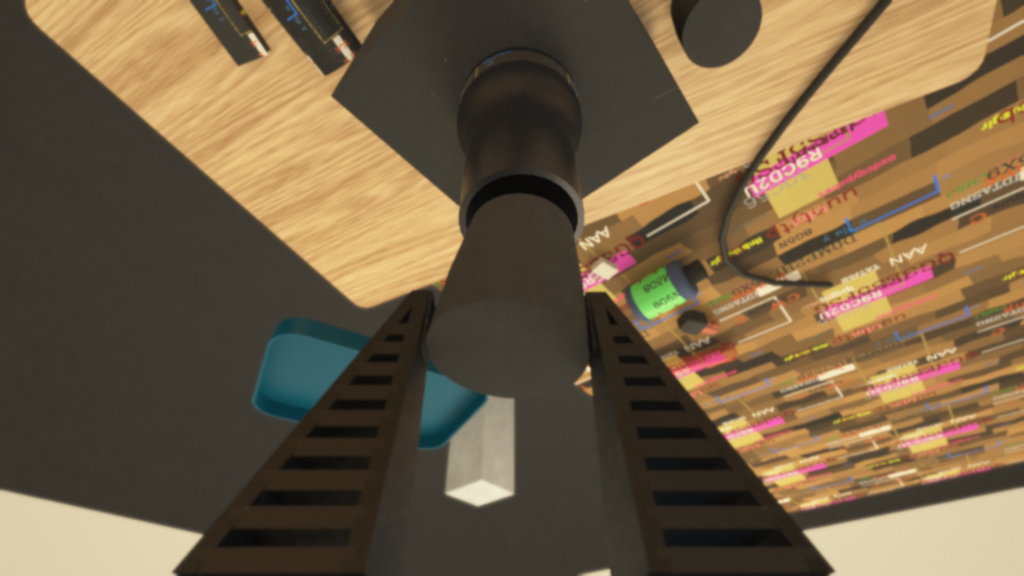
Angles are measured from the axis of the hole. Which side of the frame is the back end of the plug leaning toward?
Left

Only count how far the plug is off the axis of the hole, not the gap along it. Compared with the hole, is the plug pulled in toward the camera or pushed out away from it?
Pulled in

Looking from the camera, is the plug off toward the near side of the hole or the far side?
Near side

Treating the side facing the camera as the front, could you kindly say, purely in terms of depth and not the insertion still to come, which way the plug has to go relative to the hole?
Toward the back
